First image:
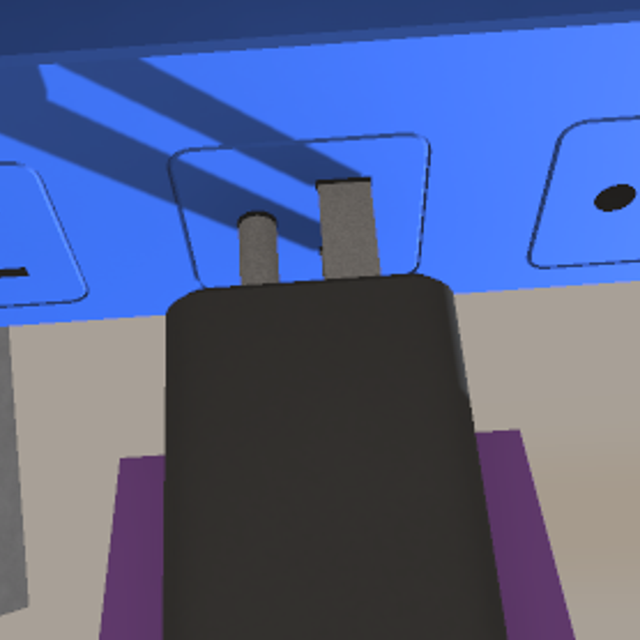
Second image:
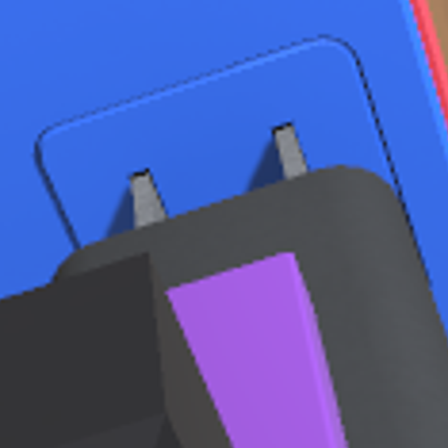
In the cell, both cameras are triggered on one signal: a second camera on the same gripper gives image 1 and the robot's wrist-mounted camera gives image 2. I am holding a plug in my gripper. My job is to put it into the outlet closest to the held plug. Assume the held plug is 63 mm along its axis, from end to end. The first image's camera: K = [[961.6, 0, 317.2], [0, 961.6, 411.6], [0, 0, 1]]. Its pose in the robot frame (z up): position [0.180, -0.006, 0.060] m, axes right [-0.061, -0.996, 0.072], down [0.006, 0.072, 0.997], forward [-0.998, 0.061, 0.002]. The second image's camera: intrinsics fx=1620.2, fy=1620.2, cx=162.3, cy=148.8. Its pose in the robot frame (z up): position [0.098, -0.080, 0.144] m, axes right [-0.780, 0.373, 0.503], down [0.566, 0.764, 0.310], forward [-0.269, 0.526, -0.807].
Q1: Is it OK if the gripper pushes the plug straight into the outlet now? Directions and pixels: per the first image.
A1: Yes. It's lined up and straight, so guide it straight in.

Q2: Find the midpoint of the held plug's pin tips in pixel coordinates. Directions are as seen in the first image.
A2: [303, 222]

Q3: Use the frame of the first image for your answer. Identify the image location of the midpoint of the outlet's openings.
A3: [303, 220]

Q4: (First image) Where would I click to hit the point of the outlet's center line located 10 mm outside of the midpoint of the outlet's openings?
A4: [308, 285]

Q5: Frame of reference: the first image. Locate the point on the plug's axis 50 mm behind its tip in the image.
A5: [331, 609]

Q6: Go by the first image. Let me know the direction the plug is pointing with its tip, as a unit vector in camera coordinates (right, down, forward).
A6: [-0.06, -0.88, 0.47]

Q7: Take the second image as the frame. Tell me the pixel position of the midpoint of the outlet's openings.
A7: [239, 226]

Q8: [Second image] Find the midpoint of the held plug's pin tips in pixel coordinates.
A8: [240, 226]

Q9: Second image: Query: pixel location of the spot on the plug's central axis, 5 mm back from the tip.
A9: [247, 260]

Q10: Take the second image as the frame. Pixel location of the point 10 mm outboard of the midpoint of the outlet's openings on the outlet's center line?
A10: [252, 294]

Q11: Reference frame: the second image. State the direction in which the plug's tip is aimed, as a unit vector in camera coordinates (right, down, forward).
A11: [-0.07, -0.52, 0.85]

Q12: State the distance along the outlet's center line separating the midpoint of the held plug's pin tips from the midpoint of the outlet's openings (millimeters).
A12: 0.1 mm

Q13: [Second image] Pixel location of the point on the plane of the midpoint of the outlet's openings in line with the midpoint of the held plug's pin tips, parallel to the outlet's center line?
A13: [240, 225]

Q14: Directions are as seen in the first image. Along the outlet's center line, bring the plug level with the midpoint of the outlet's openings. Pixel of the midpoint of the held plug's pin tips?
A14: [303, 221]
